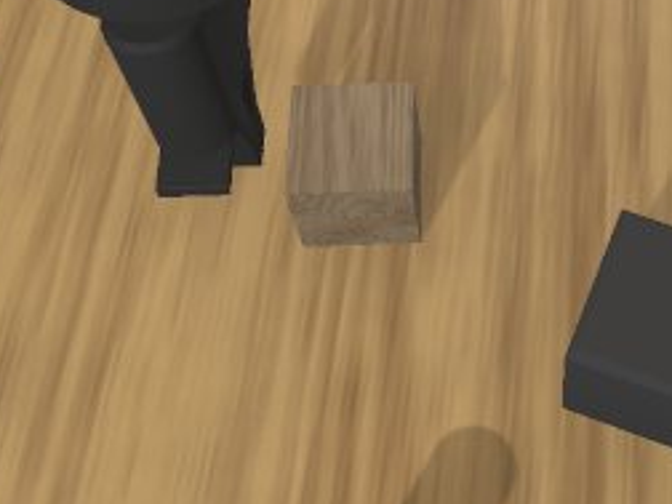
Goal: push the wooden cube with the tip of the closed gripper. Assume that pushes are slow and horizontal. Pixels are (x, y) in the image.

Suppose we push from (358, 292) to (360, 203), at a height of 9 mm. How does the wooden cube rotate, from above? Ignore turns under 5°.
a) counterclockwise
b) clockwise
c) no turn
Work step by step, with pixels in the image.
In the image, it goes mostly up.
The center of mass is at (357, 165). Projected to the push's height, it's at (361, 181).
The push's line passes through the center of mass.
Pushing up, through the center of mass, slides it with almost no turn.
Answer: c
